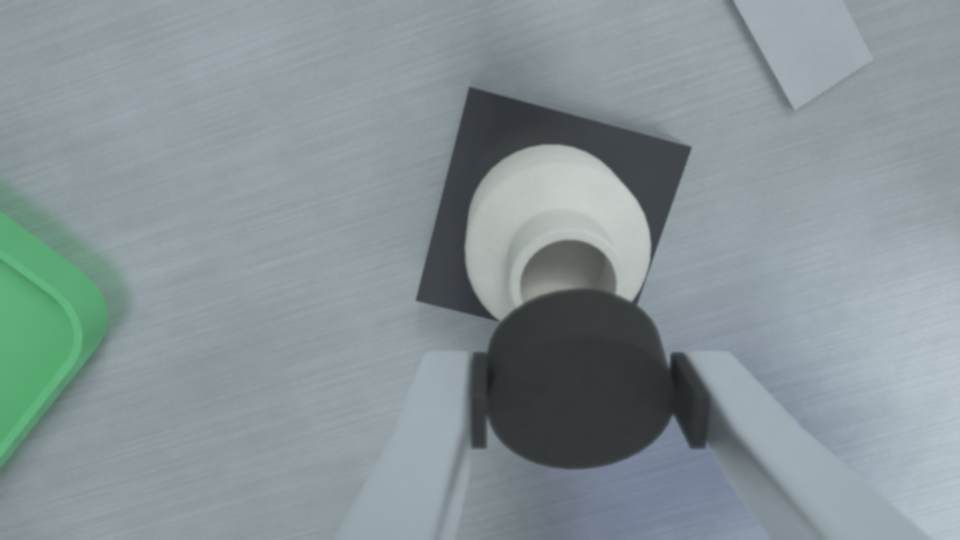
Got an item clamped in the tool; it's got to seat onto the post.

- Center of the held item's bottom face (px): [573, 356]
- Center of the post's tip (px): [568, 286]
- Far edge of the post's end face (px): [582, 336]
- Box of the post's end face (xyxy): [511, 231, 624, 338]
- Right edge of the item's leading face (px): [660, 338]
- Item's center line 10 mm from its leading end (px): [579, 397]
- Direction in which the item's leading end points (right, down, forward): [0.00, -0.58, 0.81]
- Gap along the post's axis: 27.1 mm
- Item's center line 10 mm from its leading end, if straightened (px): [580, 381]
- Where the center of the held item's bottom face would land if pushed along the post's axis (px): [559, 304]
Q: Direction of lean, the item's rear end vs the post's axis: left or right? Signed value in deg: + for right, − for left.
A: -5
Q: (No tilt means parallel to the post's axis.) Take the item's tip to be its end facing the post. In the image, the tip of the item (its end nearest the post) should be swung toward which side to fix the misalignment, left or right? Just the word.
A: left
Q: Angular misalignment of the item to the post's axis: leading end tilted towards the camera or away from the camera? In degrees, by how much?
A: Towards, 17°
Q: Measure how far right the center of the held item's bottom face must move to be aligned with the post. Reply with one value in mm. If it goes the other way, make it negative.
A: 2.8
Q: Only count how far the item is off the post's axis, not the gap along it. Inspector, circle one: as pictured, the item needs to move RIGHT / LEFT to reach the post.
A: Right
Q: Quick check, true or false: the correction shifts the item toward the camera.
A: True
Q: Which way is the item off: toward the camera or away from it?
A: Away from the camera, 3.4 mm.
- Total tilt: 18°
